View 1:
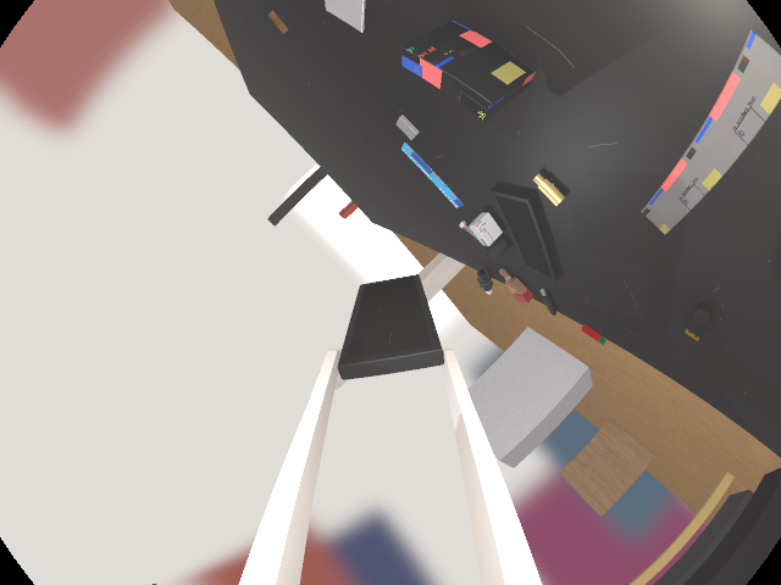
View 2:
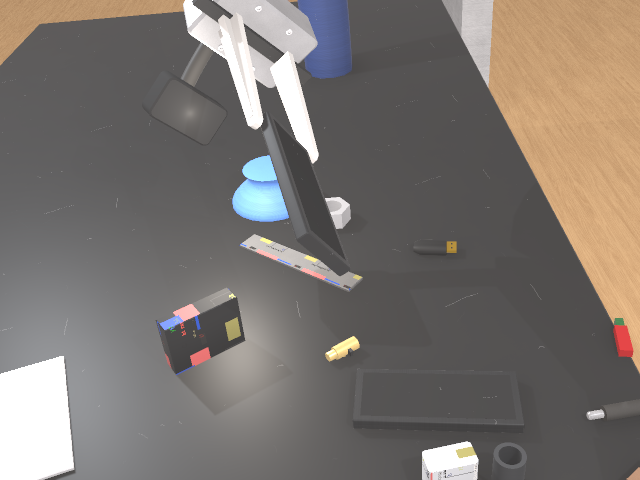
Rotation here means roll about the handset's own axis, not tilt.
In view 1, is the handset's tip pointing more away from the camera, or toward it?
Away
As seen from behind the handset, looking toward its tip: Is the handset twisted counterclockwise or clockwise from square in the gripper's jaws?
Counterclockwise
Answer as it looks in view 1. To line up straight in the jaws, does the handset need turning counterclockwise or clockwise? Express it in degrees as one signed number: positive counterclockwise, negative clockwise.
-10.8
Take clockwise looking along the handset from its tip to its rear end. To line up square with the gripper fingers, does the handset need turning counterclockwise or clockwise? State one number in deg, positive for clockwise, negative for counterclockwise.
-10.8
